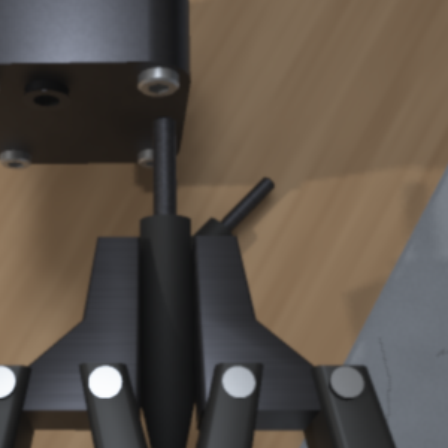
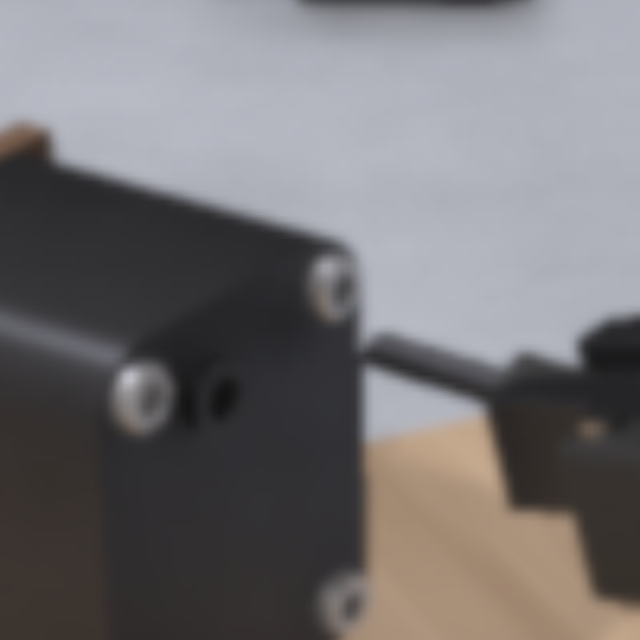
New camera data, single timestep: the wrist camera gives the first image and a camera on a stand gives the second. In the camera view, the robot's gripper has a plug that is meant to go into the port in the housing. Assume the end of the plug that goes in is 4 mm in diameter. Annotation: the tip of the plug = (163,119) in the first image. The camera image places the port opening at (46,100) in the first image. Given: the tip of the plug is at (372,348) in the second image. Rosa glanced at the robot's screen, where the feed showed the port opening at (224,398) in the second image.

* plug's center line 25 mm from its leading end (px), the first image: (165,261)
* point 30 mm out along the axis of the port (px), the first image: (43,272)
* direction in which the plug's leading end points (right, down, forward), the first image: [0.00, -0.98, 0.17]
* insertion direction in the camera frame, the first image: [0.00, -0.98, 0.19]
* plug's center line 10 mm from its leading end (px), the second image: (452,373)
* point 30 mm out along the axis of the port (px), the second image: (471,473)
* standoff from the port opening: 3 mm
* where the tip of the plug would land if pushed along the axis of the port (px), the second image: (350,342)
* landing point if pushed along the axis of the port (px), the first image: (163,104)
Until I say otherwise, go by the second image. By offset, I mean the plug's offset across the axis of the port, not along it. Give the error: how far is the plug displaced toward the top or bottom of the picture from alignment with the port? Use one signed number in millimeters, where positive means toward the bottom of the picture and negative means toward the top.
-9 mm
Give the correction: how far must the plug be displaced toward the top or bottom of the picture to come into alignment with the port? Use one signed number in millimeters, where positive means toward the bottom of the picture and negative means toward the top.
+9 mm
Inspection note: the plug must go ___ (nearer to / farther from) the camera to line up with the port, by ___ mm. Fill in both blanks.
Nearer to, 18 mm
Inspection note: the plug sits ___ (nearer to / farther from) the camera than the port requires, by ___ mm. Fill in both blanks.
Farther from, 18 mm
